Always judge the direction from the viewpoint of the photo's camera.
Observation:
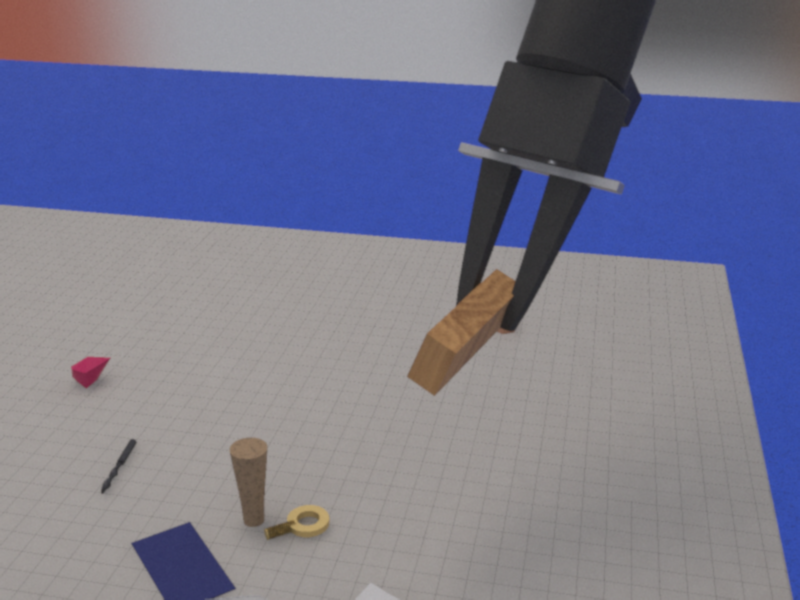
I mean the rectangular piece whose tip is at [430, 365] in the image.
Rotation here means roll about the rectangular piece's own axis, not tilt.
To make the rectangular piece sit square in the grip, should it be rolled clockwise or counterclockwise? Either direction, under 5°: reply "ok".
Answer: Counterclockwise
